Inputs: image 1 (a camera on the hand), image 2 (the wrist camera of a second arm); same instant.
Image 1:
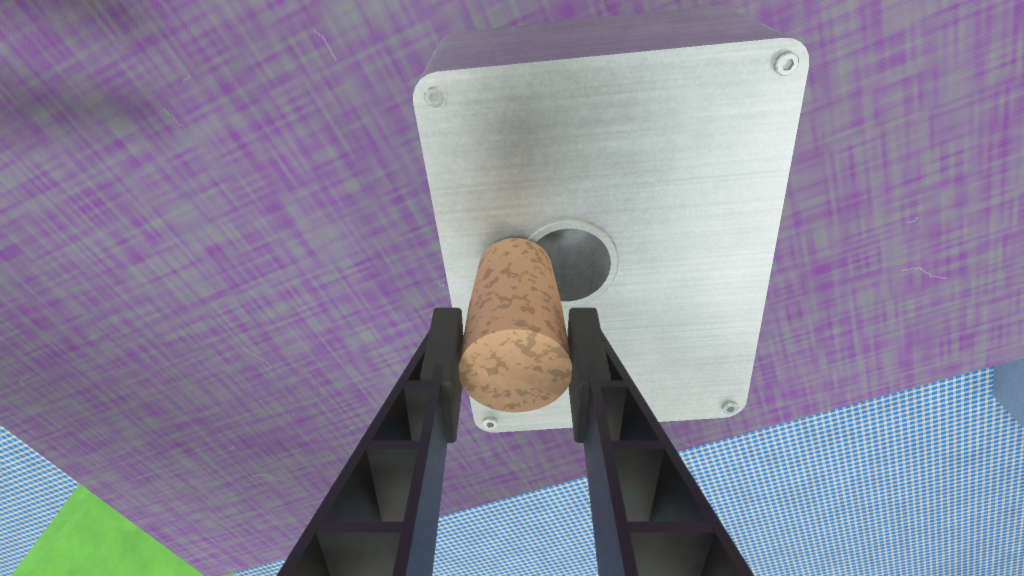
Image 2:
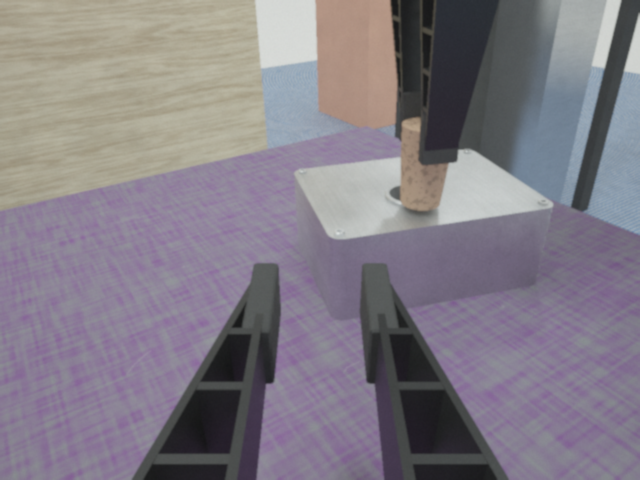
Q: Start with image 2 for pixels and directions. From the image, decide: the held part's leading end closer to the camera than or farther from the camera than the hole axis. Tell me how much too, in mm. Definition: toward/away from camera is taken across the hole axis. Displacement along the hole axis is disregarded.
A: 14 mm closer
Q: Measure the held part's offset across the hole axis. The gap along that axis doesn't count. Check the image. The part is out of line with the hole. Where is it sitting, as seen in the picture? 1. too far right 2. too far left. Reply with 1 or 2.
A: 1
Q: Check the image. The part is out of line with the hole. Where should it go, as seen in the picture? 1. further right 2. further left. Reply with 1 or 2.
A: 2
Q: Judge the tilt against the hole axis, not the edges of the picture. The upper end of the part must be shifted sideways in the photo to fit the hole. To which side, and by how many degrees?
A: Left, 1.5°
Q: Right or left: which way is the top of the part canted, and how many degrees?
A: Right, 1.5 degrees
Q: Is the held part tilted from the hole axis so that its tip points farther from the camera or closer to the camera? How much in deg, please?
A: 0.6° closer
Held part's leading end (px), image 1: (515, 269)
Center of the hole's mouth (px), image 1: (567, 266)
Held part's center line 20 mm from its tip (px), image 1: (515, 314)
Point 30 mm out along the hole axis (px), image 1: (577, 334)
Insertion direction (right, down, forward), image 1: [0.00, -0.56, 0.83]
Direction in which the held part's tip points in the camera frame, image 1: [0.00, -0.58, 0.81]
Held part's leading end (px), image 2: (420, 202)
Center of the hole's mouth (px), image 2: (411, 193)
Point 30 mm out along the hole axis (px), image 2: (414, 139)
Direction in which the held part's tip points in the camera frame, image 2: [0.00, 0.87, 0.50]
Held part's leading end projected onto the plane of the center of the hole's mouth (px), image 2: (419, 204)
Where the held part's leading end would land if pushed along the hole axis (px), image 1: (515, 266)
